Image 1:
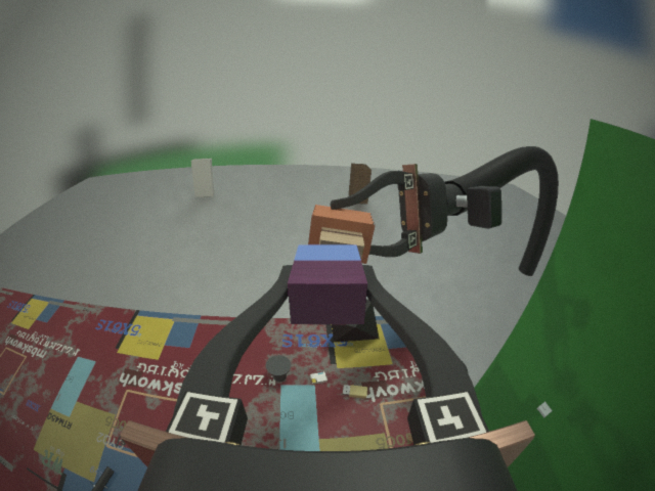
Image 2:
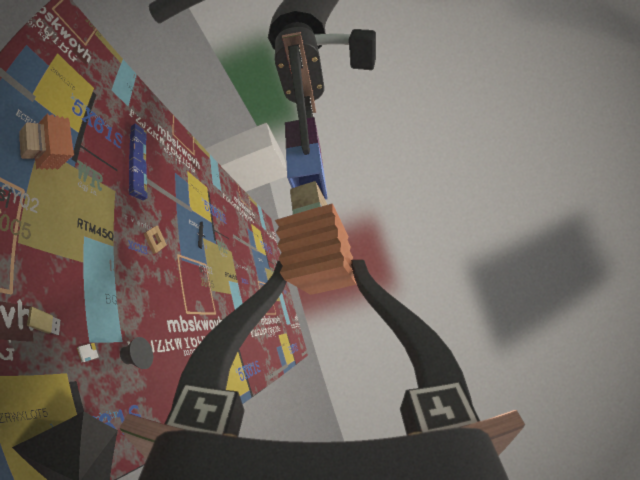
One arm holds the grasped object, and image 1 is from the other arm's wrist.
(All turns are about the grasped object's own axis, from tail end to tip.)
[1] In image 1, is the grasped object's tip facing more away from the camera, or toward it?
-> toward
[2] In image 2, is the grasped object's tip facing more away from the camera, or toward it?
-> away
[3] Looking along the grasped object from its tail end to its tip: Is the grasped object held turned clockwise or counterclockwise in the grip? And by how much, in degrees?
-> counterclockwise, 15.3°
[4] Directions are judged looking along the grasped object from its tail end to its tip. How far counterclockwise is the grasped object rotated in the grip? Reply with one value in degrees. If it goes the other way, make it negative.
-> 15.3
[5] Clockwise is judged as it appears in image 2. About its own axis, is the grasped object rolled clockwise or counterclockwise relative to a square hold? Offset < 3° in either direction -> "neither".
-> counterclockwise
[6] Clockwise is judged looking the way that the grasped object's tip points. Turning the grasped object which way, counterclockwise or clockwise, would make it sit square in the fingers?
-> clockwise
